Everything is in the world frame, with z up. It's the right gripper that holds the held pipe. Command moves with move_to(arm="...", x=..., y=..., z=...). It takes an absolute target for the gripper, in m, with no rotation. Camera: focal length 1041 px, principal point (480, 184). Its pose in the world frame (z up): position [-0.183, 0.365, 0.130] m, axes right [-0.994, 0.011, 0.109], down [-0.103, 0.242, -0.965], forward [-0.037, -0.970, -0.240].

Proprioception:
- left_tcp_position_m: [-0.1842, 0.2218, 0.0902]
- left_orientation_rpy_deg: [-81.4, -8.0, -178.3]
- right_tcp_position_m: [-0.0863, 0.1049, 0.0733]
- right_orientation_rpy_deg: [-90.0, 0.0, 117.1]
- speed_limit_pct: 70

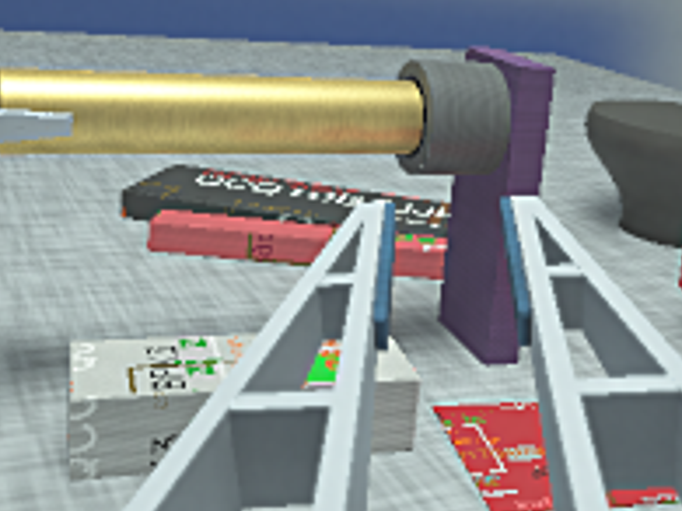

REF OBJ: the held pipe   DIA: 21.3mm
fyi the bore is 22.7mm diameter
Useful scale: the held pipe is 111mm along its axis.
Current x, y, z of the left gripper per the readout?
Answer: [-0.1842, 0.2218, 0.0902]
